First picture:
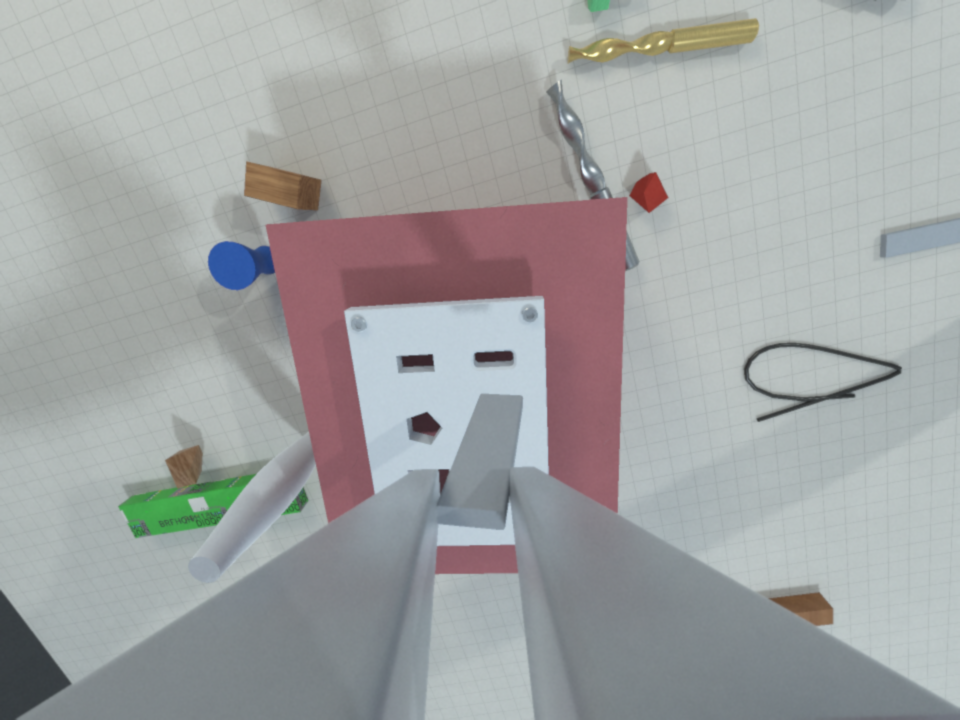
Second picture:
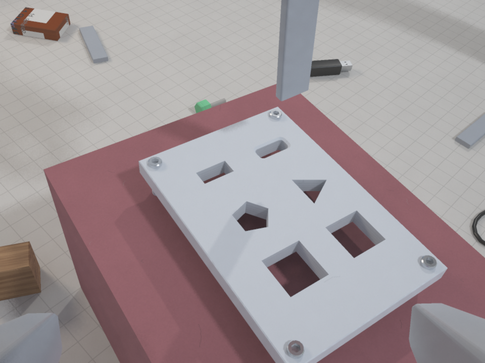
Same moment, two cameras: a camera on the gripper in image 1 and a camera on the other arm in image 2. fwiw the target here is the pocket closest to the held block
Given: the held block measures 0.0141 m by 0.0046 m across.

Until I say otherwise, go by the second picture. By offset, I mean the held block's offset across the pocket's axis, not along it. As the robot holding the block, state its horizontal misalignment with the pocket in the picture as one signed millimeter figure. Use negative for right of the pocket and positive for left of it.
-4.7 mm
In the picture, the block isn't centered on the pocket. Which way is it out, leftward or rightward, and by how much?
Rightward, 4.7 mm
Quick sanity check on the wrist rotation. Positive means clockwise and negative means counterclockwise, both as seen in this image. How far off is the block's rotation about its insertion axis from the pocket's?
3°
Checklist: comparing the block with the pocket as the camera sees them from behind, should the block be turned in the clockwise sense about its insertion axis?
No
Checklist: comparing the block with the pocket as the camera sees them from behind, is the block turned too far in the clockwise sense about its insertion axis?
Yes
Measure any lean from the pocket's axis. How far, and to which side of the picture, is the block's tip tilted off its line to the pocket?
4° to the right
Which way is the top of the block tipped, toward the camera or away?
toward
